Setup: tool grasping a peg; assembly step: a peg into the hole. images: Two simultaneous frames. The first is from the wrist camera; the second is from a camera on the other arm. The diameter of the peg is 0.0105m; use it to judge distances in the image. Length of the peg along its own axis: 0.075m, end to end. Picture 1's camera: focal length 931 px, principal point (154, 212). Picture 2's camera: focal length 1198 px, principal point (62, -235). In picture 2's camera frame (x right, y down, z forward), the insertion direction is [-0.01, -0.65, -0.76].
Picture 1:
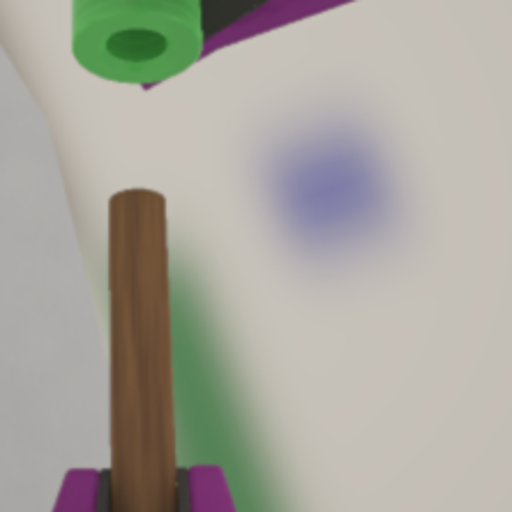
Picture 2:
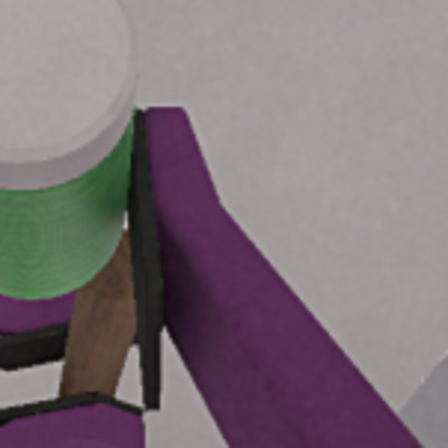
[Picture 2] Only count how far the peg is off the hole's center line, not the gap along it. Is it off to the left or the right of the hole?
right
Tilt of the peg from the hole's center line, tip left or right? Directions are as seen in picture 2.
right
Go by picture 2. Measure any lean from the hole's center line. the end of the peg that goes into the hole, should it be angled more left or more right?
left
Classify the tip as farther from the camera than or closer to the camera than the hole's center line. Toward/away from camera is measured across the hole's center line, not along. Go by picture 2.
farther
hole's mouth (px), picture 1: (136, 50)
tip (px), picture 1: (137, 201)
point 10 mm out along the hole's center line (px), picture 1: (137, 98)
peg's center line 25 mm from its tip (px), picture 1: (140, 332)
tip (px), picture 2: (117, 264)
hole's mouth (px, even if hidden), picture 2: (34, 203)
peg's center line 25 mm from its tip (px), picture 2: (104, 317)
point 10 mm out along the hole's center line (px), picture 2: (36, 231)
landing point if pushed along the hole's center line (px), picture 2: (122, 199)
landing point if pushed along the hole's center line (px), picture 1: (135, 83)
